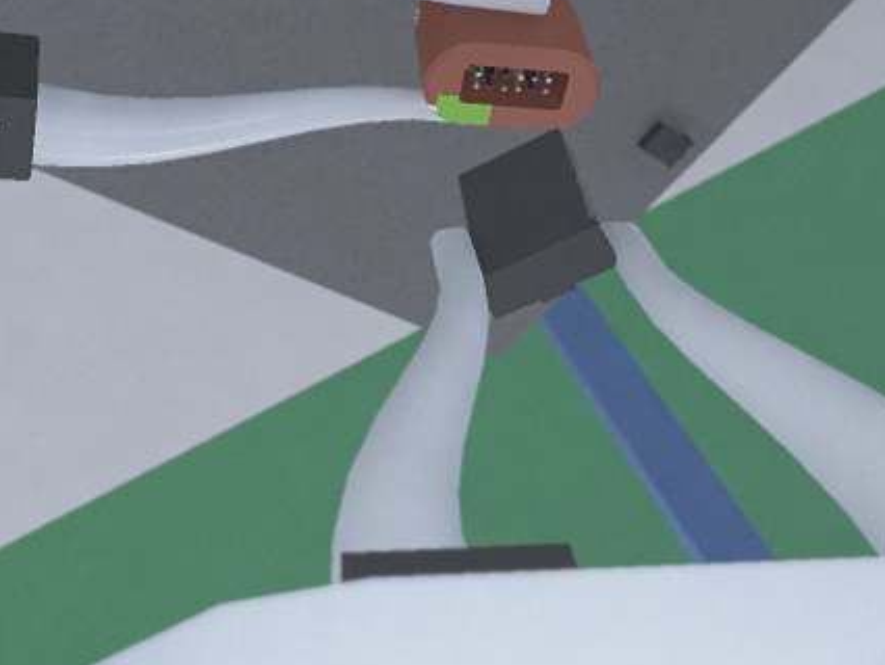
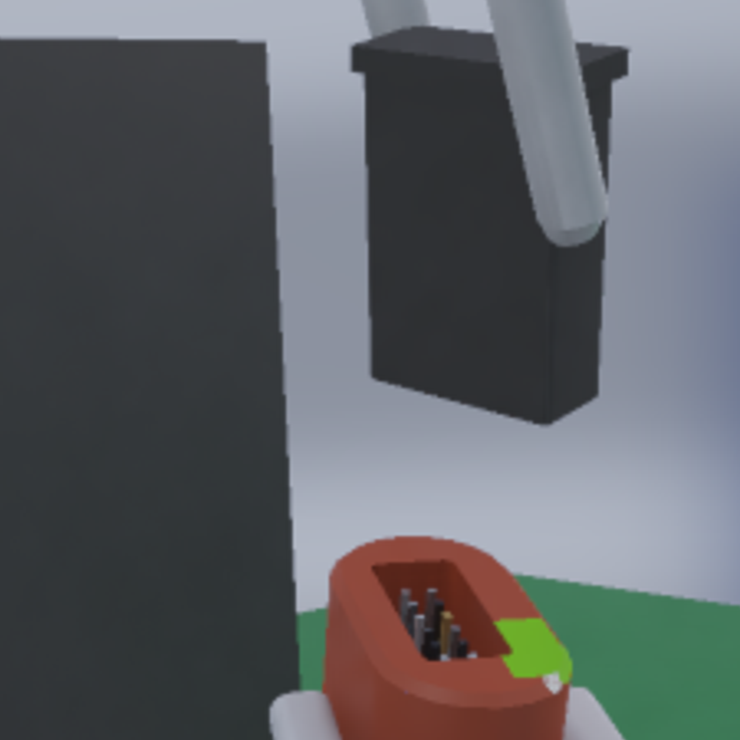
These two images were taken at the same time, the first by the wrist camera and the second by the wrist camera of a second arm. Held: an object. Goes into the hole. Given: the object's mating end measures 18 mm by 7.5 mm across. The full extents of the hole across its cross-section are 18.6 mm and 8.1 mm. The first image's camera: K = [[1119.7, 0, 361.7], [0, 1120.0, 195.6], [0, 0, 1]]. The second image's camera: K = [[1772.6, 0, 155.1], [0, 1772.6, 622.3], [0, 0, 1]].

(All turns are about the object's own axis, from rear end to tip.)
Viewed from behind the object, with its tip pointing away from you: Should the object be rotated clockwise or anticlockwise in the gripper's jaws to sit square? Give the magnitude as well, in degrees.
Clockwise, 28°

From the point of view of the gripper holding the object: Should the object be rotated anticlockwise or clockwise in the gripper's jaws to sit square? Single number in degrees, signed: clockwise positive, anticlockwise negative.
28
